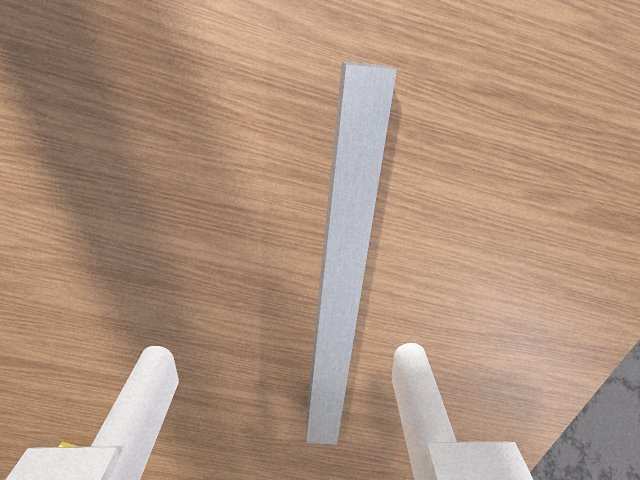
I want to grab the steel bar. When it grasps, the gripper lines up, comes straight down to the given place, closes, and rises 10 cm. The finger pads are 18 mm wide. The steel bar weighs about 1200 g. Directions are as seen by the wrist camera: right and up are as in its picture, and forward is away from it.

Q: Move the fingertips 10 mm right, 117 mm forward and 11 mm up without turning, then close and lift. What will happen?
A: It's held firmly, and lifts cleanly.

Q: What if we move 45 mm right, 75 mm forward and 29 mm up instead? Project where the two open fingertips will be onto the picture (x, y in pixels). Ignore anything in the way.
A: (322, 258) and (455, 257)

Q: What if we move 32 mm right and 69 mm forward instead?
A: (296, 320) and (433, 319)

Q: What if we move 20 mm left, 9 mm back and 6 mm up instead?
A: (95, 354) and (328, 352)

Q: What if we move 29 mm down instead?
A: (176, 461) and (392, 459)

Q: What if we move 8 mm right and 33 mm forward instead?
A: (228, 339) and (397, 337)

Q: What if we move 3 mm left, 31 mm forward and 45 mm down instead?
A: (196, 457) and (368, 455)

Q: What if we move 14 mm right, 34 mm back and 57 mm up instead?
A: (186, 158) and (484, 156)
